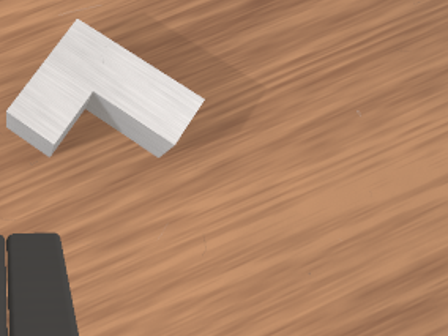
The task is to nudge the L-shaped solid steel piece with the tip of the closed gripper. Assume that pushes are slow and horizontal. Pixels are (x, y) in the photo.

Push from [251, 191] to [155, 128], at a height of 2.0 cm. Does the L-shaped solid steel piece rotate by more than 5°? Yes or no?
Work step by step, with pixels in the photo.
In the photo, it goes mostly left.
The center of mass is at [96, 95]. Projected to the push's height, it's at [98, 90].
The push's line passes through the center of mass.
Pushing left, through the center of mass, slides it with almost no turn.
Answer: No
